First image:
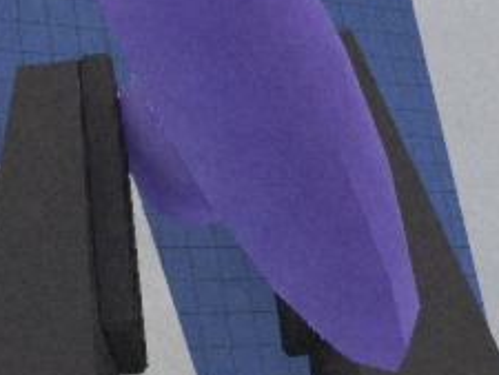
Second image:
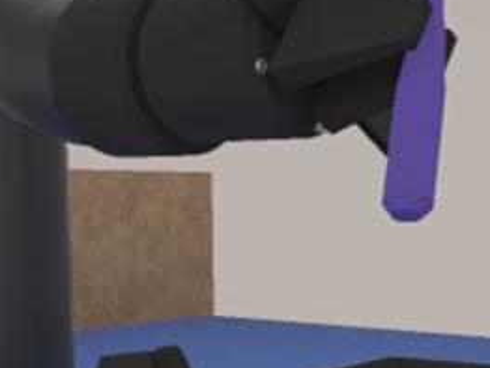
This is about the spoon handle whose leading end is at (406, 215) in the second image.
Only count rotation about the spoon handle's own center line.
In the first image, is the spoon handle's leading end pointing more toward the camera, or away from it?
Away
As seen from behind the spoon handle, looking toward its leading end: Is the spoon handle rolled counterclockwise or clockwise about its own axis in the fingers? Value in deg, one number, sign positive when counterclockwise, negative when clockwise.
22
